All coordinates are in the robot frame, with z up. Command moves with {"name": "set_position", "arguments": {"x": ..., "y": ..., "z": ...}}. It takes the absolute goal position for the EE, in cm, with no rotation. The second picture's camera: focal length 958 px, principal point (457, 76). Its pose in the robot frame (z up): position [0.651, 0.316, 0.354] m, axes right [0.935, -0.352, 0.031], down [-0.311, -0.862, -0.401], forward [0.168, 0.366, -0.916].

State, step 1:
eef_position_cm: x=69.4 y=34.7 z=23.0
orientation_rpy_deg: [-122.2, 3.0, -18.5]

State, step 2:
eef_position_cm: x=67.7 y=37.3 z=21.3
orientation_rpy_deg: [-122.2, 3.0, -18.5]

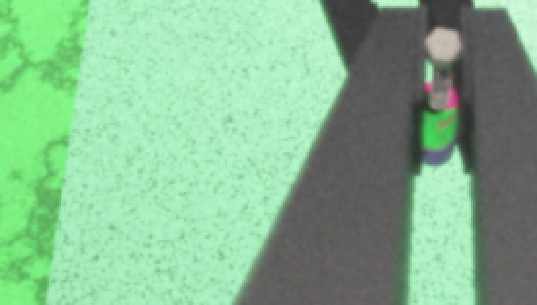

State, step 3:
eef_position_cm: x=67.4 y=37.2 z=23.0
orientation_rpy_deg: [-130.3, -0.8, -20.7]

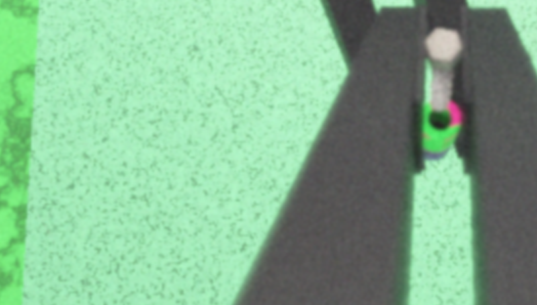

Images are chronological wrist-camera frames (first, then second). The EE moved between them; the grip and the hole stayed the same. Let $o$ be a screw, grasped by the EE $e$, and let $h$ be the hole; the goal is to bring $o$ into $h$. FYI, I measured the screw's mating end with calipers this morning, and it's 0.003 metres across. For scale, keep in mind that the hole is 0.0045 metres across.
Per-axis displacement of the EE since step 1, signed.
x=-2.0 y=2.5 z=0.0

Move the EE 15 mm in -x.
{"name": "set_position", "arguments": {"x": 65.9, "y": 37.2, "z": 23.0}}

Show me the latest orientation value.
[-130.3, -0.8, -20.7]
